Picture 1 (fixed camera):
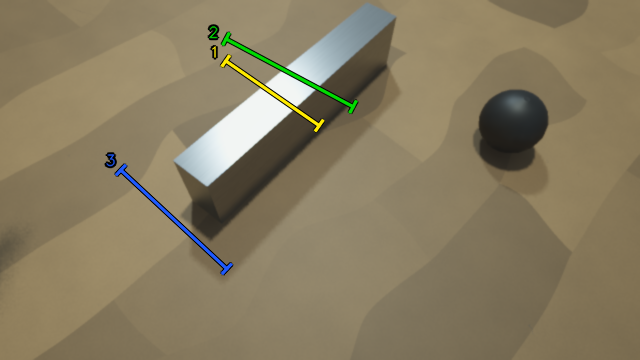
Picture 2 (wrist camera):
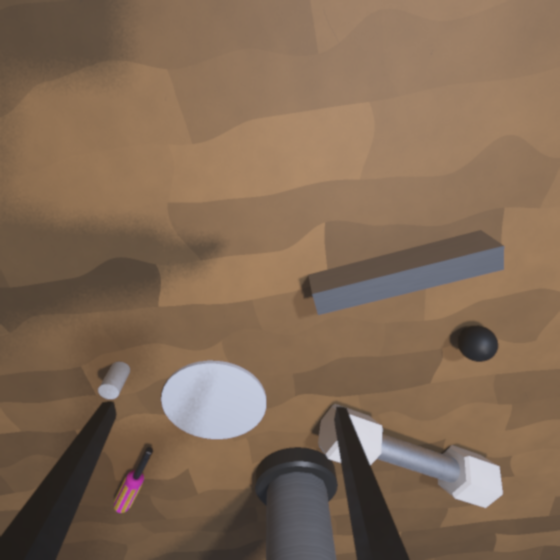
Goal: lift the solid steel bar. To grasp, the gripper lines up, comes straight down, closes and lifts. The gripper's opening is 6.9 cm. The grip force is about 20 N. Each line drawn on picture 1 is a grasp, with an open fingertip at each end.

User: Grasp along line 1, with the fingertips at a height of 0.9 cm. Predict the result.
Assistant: It's held firmly, and lifts cleanly.
